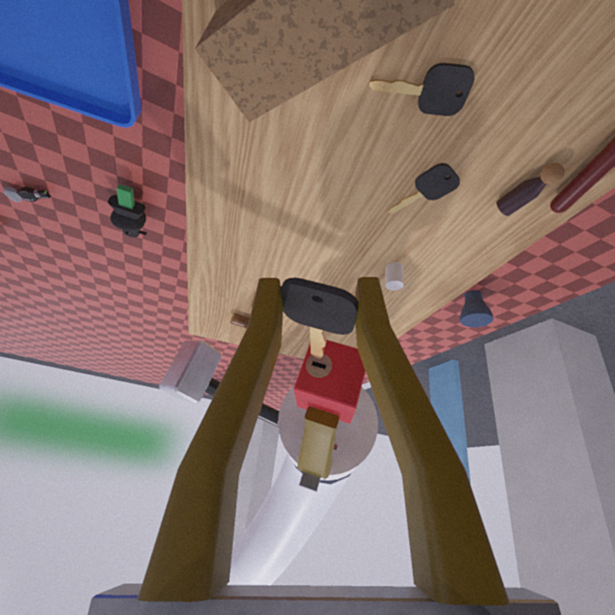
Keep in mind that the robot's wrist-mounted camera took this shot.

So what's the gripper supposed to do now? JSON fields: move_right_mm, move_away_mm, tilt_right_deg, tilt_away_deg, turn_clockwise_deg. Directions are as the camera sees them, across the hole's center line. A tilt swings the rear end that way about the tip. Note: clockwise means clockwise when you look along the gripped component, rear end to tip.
{"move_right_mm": 0.2, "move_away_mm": -0.2, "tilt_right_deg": 0, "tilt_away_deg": 0, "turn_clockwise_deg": 0}
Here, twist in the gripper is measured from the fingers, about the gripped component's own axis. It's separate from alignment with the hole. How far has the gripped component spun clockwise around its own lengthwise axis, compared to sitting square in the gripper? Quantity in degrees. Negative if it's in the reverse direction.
18
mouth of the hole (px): (319, 365)
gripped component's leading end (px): (318, 356)
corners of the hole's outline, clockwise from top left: (312, 360), (326, 364), (325, 369), (311, 365)
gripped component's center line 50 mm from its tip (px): (318, 297)
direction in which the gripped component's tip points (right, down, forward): [0.02, 0.51, 0.86]
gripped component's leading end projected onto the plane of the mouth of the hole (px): (318, 364)
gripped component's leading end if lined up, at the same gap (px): (319, 356)
